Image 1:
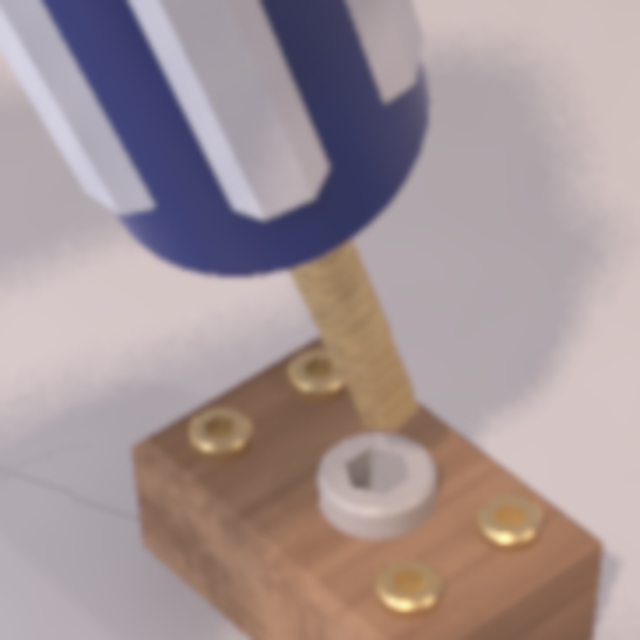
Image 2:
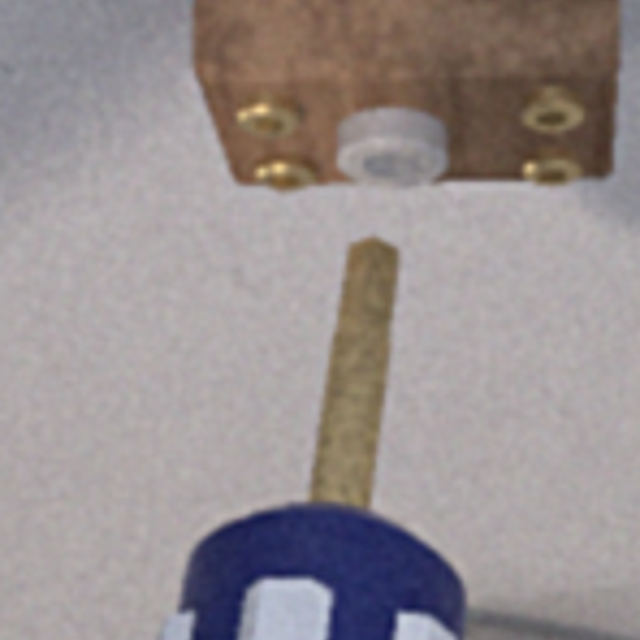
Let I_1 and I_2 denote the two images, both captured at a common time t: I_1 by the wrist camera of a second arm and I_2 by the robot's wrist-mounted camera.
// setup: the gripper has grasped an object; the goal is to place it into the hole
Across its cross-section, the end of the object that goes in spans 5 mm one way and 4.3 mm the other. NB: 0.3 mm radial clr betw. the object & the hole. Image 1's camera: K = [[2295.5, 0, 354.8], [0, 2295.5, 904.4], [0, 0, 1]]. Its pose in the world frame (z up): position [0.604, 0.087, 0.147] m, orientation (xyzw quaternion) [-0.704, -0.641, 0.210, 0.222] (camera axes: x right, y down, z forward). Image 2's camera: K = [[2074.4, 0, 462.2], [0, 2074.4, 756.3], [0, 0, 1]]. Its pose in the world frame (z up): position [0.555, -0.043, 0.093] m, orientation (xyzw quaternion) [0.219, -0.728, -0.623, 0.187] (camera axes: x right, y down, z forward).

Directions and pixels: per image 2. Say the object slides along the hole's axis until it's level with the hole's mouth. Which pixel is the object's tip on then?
[374, 166]
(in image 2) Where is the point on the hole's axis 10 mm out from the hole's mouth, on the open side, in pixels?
[391, 277]
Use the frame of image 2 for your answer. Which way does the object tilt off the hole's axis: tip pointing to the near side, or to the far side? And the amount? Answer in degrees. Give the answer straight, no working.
Far side, 21°
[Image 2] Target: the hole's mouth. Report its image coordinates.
[392, 166]
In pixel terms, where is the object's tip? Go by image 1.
[389, 406]
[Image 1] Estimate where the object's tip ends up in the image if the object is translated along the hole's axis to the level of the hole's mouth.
[389, 480]
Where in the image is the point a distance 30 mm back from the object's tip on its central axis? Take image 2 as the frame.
[334, 538]
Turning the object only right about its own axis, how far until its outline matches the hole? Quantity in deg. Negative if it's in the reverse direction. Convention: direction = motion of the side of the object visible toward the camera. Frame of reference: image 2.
-3
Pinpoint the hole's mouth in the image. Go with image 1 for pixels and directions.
[377, 470]
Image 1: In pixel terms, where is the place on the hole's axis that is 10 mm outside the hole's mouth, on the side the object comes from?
[377, 375]
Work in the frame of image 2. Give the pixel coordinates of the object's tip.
[374, 254]
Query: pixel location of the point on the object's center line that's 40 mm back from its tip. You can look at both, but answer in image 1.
[242, 82]
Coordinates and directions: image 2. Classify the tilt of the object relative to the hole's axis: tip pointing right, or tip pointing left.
Right
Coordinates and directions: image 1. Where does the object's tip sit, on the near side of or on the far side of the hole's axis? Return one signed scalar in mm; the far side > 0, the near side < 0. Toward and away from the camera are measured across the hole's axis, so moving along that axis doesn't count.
-1.1
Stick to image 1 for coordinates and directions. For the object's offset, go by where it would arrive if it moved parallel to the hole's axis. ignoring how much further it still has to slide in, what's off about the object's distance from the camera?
it's too close
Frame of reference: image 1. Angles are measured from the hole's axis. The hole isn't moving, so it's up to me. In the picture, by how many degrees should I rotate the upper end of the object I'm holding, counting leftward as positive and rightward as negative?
-13°
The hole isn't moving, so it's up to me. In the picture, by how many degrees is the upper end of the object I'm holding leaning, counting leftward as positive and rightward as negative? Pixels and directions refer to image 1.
13°
